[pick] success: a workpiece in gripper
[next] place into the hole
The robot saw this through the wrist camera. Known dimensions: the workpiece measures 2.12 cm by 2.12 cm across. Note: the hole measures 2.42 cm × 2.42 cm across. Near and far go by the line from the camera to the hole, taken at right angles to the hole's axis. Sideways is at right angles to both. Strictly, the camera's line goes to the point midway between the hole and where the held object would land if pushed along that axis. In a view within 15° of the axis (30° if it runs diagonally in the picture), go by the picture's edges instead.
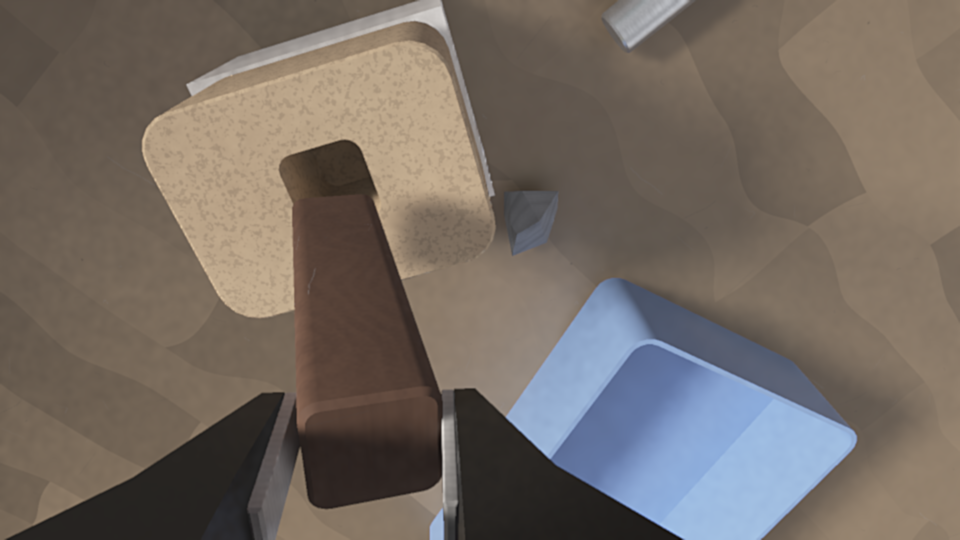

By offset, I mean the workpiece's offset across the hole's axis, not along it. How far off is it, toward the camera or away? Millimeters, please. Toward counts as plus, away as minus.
-5.3 mm
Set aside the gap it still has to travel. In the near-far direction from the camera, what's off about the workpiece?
It's too far from the camera.
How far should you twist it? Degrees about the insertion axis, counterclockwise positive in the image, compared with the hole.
+17
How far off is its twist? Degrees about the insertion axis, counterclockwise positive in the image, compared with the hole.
-17
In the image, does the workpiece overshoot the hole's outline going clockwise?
Yes.
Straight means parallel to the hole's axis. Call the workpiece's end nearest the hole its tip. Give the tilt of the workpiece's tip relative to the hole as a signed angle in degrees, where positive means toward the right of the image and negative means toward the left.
-11°
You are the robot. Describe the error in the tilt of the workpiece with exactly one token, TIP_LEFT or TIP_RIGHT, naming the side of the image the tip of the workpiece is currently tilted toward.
TIP_LEFT
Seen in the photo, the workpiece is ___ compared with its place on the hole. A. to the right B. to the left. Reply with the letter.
A
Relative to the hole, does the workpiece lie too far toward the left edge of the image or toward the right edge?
It lies too far toward the right edge.
